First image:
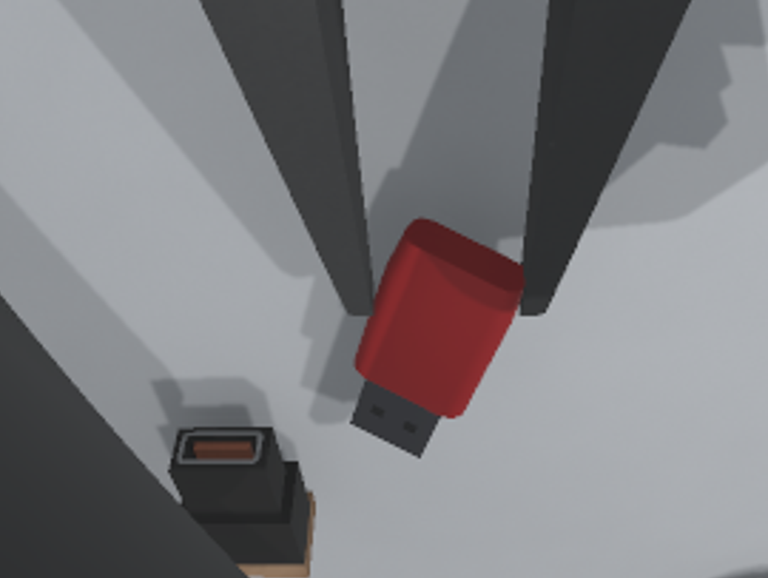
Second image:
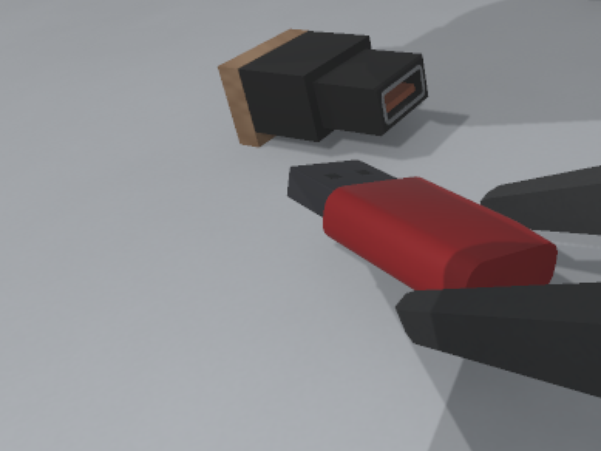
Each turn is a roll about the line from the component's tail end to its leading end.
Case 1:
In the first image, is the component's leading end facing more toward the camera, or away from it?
Away

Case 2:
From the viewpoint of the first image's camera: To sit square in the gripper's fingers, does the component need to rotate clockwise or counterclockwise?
Counterclockwise

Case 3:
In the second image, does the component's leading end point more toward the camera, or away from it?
Away
